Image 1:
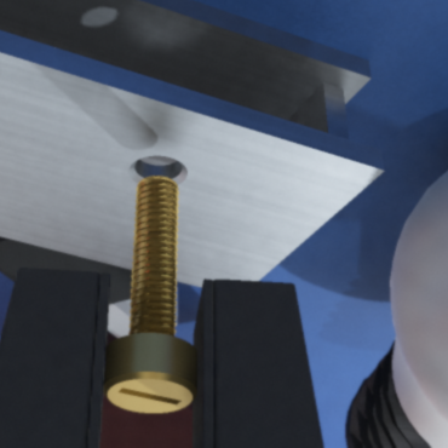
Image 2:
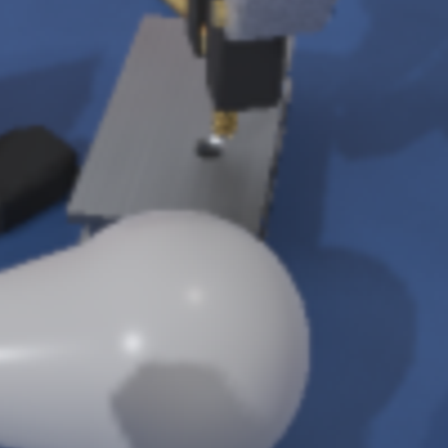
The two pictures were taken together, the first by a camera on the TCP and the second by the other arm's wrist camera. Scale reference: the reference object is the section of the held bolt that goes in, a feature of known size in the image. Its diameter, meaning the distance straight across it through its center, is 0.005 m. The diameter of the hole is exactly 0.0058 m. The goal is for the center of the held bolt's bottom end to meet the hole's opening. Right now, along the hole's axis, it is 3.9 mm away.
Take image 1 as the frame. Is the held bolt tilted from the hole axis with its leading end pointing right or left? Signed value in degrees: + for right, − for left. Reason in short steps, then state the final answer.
Leading end at [157, 186]
20 mm back along its center line: [151, 352]
If it were straight, that would be at [151, 352]
The difference has a component of 0.0 px right
At about 9.74 px/mm, that's 0.0 / 9.74 = 0.0 mm
Its tail end leans asin(0.0 / 20) = 0° that way
Answer: 0

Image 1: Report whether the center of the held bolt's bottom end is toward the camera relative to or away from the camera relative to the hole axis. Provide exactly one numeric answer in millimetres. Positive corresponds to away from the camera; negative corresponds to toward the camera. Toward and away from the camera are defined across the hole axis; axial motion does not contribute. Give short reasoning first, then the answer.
Image 1: leading end at [157, 186], hole at [158, 172]
Image 2: leading end at [224, 130], hole at [209, 148]
Let g be the gap along the axis, d the offset away from image 1's camera, and s the offset to the right in image 1
s ≈ 0.0 mm
In image 1 it looks 1.6 mm out along the axis: 0.83 g + 0.55 d = 1.6
In image 2 it looks 2.9 mm across the axis (right is positive): -0.96 d + 0.26 s = 2.9
Solving: g = 3.9 mm, d = -3.0 mm
Answer: -3.0

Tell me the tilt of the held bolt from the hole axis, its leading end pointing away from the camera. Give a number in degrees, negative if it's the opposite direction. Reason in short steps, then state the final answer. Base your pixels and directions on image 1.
Leading end at [157, 186]
20 mm back along its center line: [151, 352]
If it were straight, that would be at [151, 352]
The difference has a component of 0.0 px toward the camera
At about 4.18 px/mm, that's 0.0 / 4.18 = 0.0 mm
Its tail end leans asin(0.0 / 20) = 0° that way
Answer: 0
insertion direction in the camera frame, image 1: [0.03, -0.73, 0.68]
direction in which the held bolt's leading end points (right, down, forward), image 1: [0.03, -0.73, 0.68]
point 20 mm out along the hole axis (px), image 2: [211, 66]
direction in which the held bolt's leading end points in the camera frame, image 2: [-0.01, 0.83, 0.55]
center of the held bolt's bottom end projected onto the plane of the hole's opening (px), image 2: [223, 146]
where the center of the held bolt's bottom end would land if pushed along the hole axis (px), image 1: [158, 158]
